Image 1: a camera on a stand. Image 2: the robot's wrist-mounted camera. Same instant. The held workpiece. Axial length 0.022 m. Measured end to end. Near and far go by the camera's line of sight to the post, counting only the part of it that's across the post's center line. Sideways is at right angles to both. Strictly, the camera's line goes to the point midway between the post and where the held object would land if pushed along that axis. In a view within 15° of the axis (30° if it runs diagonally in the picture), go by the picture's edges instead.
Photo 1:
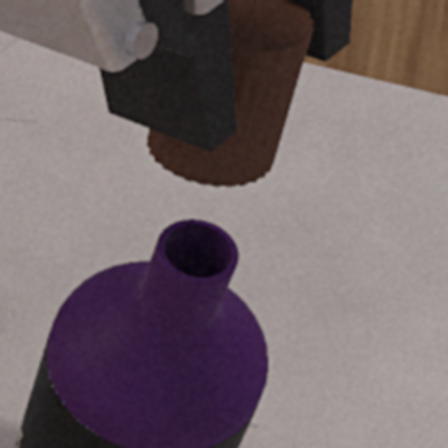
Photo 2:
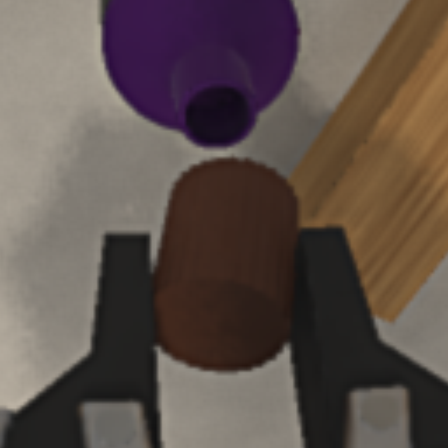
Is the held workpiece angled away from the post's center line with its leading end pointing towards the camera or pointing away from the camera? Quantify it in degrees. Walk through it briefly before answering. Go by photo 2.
Leading end at (234, 206)
20 mm back along its center line: (218, 315)
If it were straight, that would be at (253, 294)
The difference has a component of 16.4 px away from the camera
At about 6.28 px/mm, that's 16.4 / 6.28 = 2.6 mm
Its back end leans asin(2.6 / 20) = 7° that way, so its leading end points towards the camera
So: Towards, 7 deg
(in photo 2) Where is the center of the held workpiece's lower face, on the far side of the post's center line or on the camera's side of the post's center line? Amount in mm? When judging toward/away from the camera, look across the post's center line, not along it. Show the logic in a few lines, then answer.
Photo 2: leading end at (234, 206), post at (217, 115)
Photo 1: leading end at (210, 150), post at (197, 250)
Let g be the gap along the axis, d the offset away from photo 2's camera, and s the offset to the right in photo 2
s ≈ -0.5 mm
In photo 2 it looks 12.8 mm out along the axis: 0.48 g + 0.88 d = 12.8
In photo 1 it looks 13.9 mm out along the axis: 0.64 g + 0.16 d - 0.75 s = 13.9
Solving: g = 20.3 mm, d = 3.5 mm
So: Far side, 3.5 mm
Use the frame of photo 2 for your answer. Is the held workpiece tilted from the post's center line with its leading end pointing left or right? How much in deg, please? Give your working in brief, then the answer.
Leading end at (234, 206)
20 mm back along its center line: (218, 315)
If it were straight, that would be at (253, 294)
The difference has a component of 38.6 px left
At about 8.11 px/mm, that's 38.6 / 8.11 = 4.8 mm
Its back end leans asin(4.8 / 20) = 14° that way, so its leading end points right
So: Right, 14 deg
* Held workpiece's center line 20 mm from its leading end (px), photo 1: (242, 29)
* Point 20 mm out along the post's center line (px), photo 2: (233, 183)
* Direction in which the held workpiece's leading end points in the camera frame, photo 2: [0.12, -0.60, 0.79]
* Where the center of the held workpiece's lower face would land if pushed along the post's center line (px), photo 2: (219, 135)
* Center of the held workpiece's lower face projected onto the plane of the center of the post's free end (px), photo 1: (178, 237)
